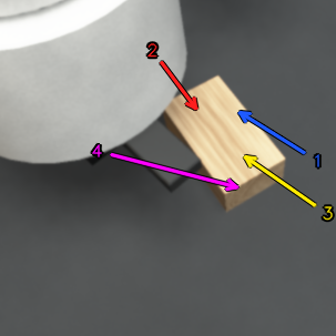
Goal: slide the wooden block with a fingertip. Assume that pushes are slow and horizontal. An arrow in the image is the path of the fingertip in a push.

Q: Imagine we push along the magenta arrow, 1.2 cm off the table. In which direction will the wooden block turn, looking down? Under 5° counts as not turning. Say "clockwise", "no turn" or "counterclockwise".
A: counterclockwise
